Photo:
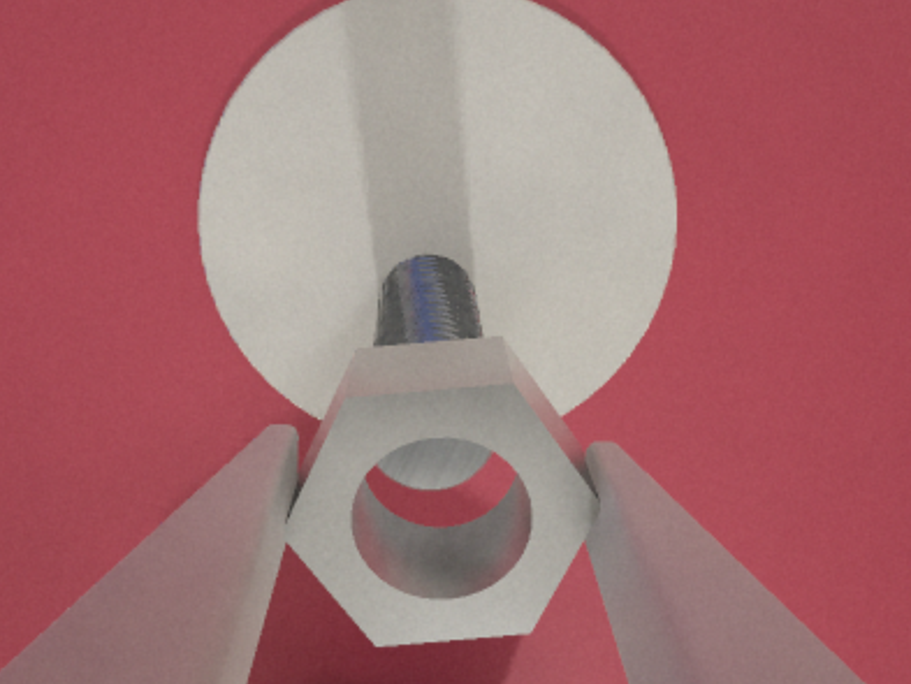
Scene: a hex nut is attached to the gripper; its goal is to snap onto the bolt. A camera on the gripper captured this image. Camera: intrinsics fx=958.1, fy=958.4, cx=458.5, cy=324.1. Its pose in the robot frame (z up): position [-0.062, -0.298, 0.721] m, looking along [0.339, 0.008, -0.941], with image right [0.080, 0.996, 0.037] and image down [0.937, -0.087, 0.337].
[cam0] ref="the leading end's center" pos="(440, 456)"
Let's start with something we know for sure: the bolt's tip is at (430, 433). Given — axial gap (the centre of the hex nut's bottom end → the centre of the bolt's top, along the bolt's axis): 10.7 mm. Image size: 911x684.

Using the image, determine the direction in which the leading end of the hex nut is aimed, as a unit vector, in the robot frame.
[0.04, 0.00, -1.00]

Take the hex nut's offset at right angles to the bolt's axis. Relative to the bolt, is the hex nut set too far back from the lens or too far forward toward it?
Too far forward toward the lens, 1.8 mm.

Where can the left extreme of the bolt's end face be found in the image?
(367, 435)

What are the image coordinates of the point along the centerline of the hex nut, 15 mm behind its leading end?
(441, 512)

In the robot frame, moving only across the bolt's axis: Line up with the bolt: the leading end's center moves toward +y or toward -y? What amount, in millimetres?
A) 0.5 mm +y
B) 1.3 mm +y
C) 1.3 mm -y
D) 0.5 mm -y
C

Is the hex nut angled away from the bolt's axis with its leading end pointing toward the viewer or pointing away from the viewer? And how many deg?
away, 2°

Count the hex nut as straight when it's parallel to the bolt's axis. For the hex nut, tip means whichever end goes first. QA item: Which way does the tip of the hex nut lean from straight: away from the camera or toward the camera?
The tip leans 2° away from the camera.

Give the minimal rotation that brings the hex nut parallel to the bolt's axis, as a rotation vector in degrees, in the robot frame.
[0, 2, 0]

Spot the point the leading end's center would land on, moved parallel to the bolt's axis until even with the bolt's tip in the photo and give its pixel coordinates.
(438, 421)

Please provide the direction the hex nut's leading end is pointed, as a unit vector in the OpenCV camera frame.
[-0.03, -0.30, 0.95]

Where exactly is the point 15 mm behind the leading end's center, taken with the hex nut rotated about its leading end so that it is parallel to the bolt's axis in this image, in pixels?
(442, 516)

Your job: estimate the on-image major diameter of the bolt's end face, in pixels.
127 px

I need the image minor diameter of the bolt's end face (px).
114 px
